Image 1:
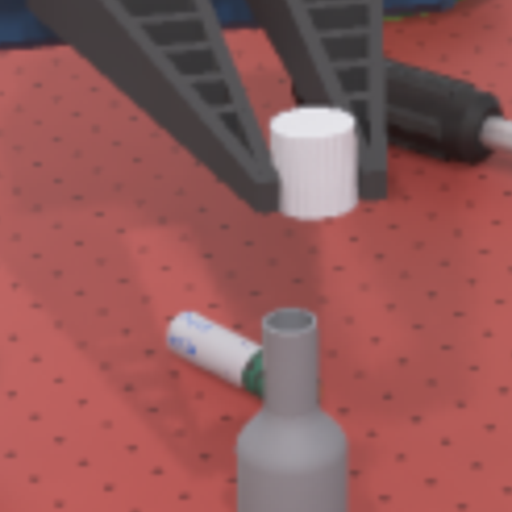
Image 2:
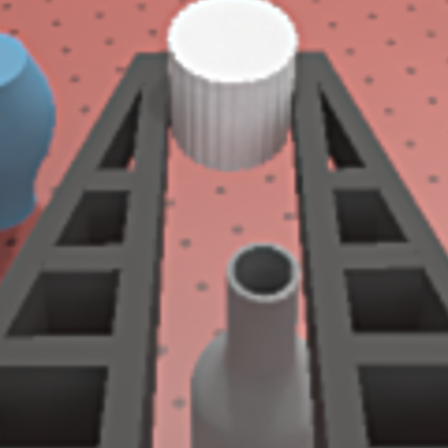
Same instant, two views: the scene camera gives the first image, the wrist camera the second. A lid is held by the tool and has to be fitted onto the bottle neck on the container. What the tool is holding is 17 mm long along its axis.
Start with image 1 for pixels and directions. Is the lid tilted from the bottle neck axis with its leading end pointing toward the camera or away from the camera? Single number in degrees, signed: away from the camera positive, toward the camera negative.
-4
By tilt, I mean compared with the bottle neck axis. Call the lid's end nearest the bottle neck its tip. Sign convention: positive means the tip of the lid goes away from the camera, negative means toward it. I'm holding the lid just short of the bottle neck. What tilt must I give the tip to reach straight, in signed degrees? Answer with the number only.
4
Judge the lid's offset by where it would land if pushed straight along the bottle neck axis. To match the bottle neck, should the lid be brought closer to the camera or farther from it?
Farther
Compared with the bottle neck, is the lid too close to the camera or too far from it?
Too close
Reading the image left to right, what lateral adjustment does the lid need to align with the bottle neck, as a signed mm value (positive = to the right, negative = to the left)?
-5.6 mm
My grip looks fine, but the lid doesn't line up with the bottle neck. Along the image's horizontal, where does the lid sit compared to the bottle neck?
To the right of it.
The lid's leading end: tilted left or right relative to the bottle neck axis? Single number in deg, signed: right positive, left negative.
2
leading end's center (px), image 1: (315, 202)
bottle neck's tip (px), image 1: (289, 320)
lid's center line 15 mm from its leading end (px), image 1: (312, 132)
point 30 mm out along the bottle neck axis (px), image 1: (287, 186)
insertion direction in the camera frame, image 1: [0.01, 0.96, 0.26]
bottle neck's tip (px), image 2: (263, 270)
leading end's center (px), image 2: (230, 125)
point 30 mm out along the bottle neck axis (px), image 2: (268, 123)
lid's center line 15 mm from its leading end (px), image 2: (232, 47)
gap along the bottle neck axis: 27.1 mm
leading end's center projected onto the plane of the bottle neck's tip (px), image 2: (229, 256)
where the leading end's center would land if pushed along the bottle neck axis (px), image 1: (317, 323)
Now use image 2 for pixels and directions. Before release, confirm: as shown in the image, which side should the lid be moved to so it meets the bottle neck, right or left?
Right
